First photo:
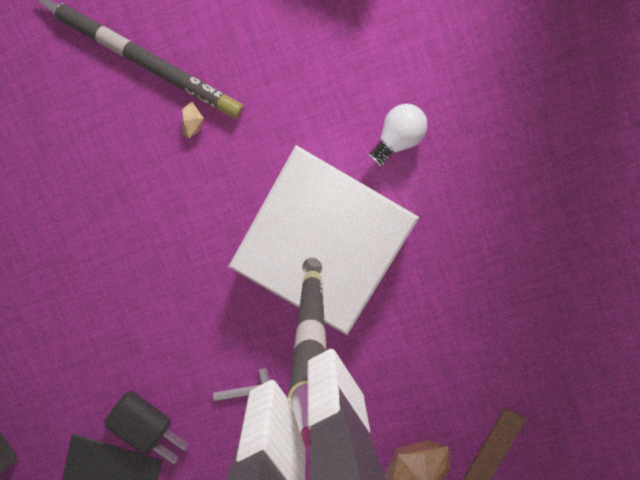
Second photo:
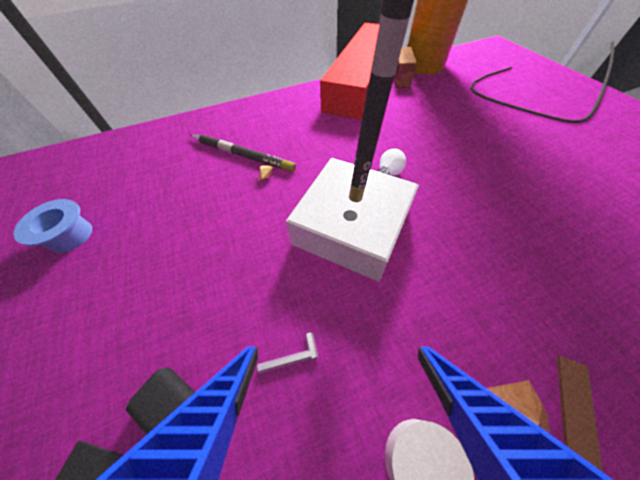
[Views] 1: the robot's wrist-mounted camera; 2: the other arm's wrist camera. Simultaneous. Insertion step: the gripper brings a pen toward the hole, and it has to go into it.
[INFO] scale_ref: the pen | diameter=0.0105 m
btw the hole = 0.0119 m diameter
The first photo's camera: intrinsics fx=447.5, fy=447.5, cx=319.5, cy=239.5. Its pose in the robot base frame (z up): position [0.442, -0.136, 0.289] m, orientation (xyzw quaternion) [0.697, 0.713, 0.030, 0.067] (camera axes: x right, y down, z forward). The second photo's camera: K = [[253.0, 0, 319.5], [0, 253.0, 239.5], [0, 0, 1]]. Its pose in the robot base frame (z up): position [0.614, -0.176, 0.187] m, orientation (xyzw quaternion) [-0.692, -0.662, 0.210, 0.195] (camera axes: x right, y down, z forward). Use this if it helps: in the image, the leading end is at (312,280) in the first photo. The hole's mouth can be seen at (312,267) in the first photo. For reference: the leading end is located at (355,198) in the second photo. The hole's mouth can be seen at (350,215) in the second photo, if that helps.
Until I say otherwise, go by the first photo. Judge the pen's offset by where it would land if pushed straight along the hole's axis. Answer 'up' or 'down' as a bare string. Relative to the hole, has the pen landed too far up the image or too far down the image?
down

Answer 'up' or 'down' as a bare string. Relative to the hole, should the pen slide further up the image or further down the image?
up

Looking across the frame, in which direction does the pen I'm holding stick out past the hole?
To the right.

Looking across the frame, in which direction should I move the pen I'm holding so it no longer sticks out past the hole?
To the left.

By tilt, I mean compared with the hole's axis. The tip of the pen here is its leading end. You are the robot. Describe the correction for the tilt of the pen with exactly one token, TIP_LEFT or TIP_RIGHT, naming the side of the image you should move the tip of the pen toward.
TIP_RIGHT

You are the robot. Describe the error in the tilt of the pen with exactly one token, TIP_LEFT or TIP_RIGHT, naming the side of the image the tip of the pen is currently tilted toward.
TIP_LEFT

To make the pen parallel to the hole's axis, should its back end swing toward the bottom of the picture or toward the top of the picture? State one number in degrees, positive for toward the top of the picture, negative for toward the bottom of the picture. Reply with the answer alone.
+1.0

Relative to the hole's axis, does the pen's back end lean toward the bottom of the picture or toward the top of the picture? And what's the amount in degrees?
down, 1.0°
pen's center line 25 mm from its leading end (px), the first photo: (312,292)
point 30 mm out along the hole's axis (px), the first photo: (308,278)
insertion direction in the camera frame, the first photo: [0.05, -0.14, 0.99]
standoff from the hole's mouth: 22 mm
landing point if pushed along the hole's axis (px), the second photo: (352,217)
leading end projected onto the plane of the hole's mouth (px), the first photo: (315,271)
